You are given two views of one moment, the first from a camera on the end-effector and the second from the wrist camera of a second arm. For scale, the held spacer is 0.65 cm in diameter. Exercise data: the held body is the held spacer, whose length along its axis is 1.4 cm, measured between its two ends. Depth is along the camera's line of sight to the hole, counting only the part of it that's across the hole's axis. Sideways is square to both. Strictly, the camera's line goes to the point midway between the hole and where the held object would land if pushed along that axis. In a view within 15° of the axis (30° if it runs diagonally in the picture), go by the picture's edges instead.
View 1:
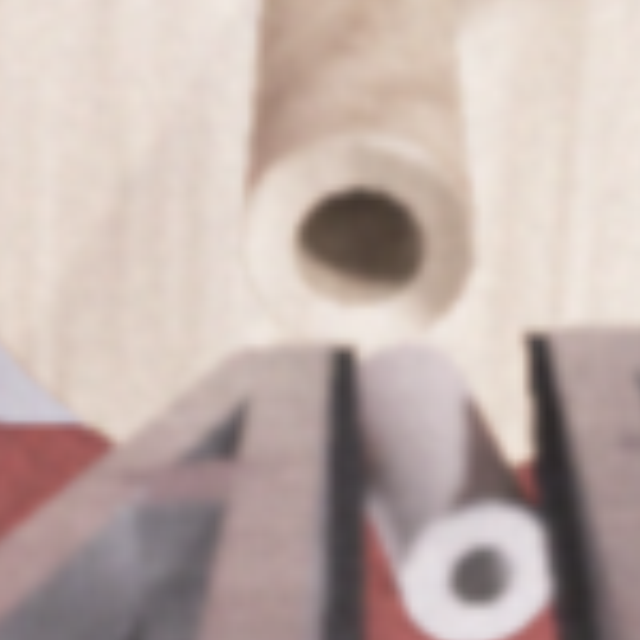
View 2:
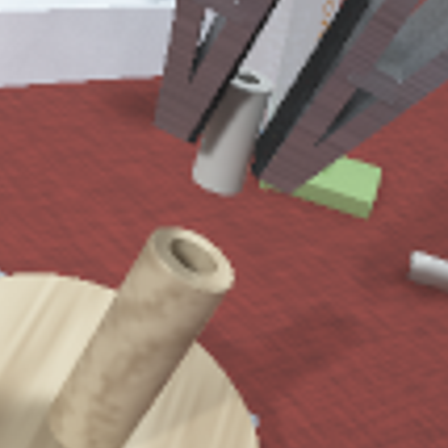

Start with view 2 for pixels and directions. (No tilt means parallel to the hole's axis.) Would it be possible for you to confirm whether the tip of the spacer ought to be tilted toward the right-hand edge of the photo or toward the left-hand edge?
It ought to be tilted toward the left-hand edge.

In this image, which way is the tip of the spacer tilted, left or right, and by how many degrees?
Right, 12 degrees

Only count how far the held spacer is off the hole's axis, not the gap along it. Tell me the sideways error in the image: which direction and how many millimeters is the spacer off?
Left, 2.3 mm

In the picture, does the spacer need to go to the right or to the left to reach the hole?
It needs to go to the right.

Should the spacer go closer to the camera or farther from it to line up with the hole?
Closer

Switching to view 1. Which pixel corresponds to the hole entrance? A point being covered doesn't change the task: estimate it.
x=358, y=247

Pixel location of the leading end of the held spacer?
x=401, y=404

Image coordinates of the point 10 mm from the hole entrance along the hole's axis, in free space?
x=359, y=351

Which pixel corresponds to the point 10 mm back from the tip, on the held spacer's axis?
x=456, y=521

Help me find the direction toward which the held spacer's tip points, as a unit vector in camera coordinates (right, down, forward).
[-0.22, -0.22, 0.95]

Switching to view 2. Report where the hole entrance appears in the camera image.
x=193, y=256

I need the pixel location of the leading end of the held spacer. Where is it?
x=217, y=180

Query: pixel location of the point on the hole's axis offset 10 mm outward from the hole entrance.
x=230, y=195

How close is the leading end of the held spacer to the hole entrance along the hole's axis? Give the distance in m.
0.0095 m

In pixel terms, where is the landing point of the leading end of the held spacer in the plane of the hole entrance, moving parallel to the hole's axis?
x=183, y=238

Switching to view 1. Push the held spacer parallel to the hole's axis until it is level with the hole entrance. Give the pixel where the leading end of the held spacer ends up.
x=397, y=301

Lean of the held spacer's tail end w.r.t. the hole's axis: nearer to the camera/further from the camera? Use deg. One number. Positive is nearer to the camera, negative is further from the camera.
1
